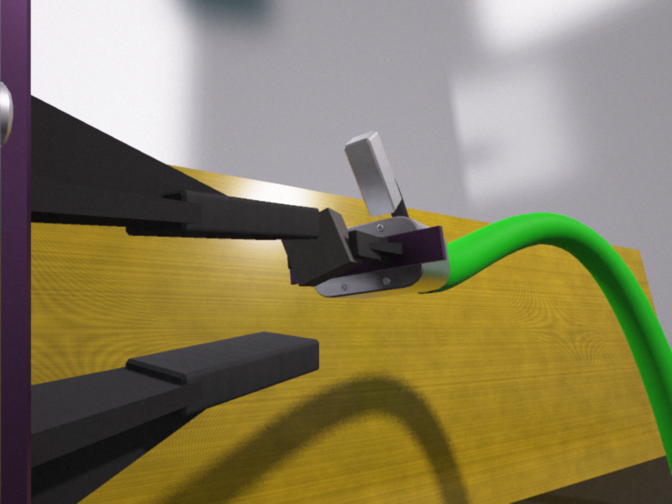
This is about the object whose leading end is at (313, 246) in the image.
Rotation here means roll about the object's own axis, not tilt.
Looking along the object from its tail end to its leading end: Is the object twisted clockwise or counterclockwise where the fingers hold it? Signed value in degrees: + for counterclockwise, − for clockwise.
-16
